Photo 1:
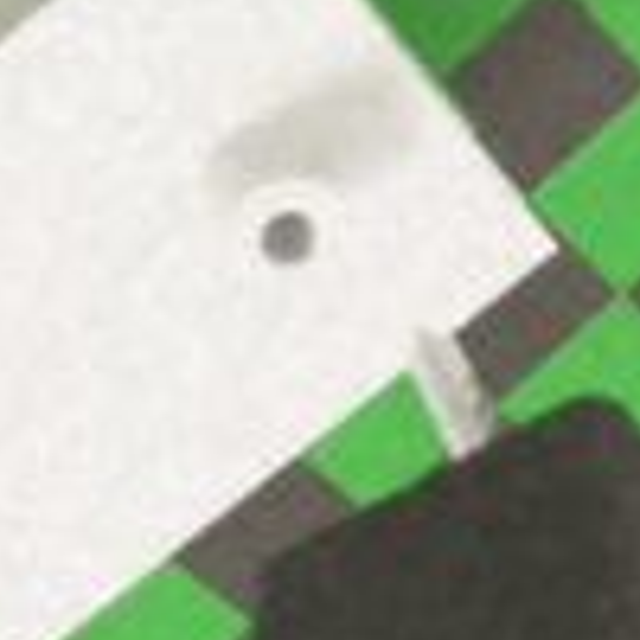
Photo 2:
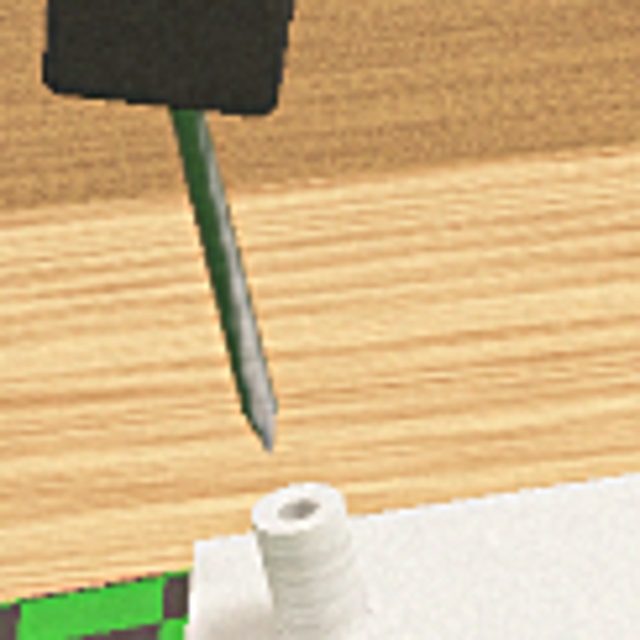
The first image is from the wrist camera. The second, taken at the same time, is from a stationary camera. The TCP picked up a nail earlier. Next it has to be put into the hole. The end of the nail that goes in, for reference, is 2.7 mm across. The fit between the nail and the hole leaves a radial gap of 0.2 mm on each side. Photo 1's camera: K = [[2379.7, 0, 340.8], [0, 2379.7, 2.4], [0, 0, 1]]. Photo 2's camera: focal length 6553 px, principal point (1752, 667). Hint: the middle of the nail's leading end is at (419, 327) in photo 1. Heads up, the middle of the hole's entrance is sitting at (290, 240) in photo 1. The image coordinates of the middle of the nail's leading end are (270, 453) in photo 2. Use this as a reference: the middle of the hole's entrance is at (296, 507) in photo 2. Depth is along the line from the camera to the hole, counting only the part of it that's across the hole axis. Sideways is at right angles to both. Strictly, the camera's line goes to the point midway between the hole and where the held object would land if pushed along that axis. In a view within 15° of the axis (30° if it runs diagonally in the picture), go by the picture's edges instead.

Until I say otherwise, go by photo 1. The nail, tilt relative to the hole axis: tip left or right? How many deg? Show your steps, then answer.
Tip at (419, 327)
10 mm back along its center line: (459, 407)
If it were straight, that would be at (460, 406)
The difference has a component of 1.0 px left
At about 20.49 px/mm, that's 1.0 / 20.49 = 0.0 mm
Its back end leans asin(0.0 / 10) = 0° that way
So: 0°
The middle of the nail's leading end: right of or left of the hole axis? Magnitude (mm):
Right, 4.1 mm
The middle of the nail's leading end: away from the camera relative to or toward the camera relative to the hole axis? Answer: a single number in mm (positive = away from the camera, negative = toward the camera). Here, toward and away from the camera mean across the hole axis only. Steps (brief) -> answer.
Photo 1: tip at (419, 327), hole at (290, 240)
Photo 2: tip at (270, 453), hole at (296, 507)
Let g be the gap along the axis, d the offset away from photo 1's camera, and s the offset to the right in photo 1
s ≈ 4.1 mm
In photo 1 it looks 6.9 mm out along the axis: 0.38 g + 0.92 d - 0.04 s = 6.9
In photo 2 it looks 4.4 mm out along the axis: 0.87 g + 0.46 d + 0.19 s = 4.4
Solving: g = 0.1 mm, d = 7.6 mm
So: 7.6
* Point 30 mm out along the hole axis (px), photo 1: (403, 504)
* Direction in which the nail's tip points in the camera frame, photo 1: [-0.17, -0.26, 0.95]
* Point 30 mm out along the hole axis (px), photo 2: (207, 148)
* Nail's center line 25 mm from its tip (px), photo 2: (198, 158)
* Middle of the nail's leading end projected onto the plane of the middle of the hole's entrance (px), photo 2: (271, 455)
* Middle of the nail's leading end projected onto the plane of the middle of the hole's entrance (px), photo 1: (418, 326)
